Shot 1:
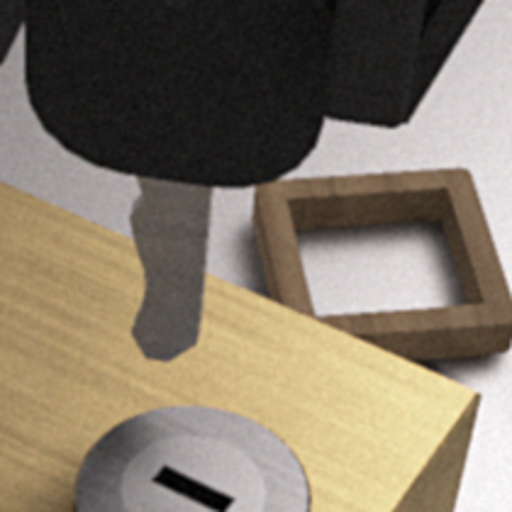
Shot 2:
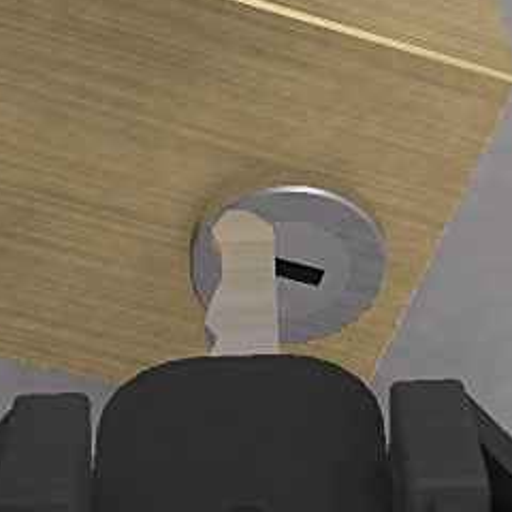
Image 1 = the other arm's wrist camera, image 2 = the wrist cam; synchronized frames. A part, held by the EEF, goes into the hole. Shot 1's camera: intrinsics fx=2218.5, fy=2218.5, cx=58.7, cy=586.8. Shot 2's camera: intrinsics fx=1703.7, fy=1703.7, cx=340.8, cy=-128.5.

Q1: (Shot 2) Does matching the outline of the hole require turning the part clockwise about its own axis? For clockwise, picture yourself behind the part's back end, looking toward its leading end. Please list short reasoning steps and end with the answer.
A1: Across its leading end, its midline runs from (226, 218) to (247, 217)
Matched to the hole, that would run from (227, 215) to (247, 220)
So it's rolled about 20° counterclockwise
Answer: yes
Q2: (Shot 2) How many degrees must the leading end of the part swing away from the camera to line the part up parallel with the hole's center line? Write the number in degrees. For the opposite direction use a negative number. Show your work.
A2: If it were straight, the part would be seen about 37° from end-on
It's seen about 37° from end-on
Its back end leans 37 - 37 = 0°
Answer: 0
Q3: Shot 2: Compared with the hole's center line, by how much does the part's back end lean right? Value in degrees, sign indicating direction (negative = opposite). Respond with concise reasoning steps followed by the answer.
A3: Leading end at (237, 218)
30 mm back along its center line: (241, 428)
If it were straight, that would be at (241, 428)
The difference has a component of 0.0 px left
At about 11.43 px/mm, that's 0.0 / 11.43 = 0.0 mm
Its back end leans asin(0.0 / 30) = 0° that way
Answer: 0
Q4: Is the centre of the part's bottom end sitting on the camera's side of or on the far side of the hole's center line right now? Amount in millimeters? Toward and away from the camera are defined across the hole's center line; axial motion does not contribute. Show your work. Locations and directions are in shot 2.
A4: Shot 2: leading end at (237, 218), hole at (289, 269)
Shot 1: leading end at (158, 353), hole at (193, 490)
Let g be the gap along the axis, d the offset away from shot 2's camera, and s the offset to the right in shot 2
s ≈ -5.3 mm
In shot 2 it looks -5.6 mm out along the axis: 0.63 g + 0.78 d + 0.02 s = -5.6
In shot 1 it looks 12.4 mm out along the axis: 0.65 g - 0.76 d - 0.06 s = 12.4
Solving: g = 5.3 mm, d = -11.3 mm
Answer: camera's side, 11.3 mm
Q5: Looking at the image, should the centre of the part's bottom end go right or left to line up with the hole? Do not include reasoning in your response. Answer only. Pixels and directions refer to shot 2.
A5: right
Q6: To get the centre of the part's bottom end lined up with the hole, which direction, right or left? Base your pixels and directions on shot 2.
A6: right
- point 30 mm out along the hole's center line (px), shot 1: (215, 248)
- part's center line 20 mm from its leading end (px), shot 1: (169, 190)
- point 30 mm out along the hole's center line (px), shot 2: (301, 475)
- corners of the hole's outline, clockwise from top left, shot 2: (260, 252), (325, 270), (317, 286), (252, 269)
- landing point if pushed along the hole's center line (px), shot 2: (236, 187)
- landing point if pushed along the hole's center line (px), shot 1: (156, 392)
